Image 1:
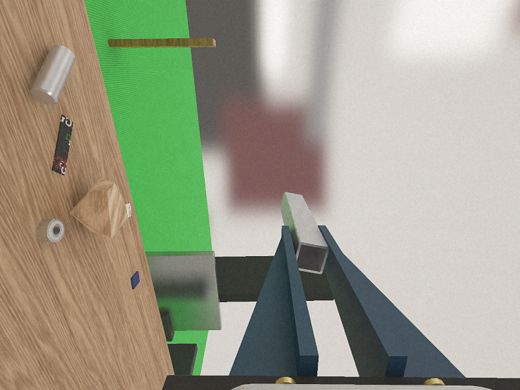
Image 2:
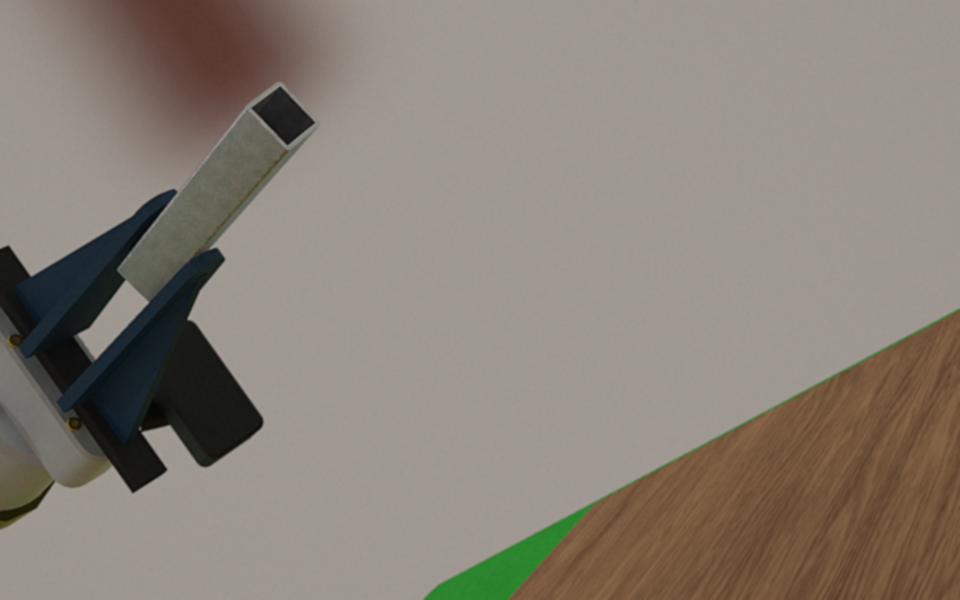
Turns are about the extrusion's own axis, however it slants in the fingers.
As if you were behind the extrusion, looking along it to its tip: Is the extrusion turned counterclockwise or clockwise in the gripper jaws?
Clockwise
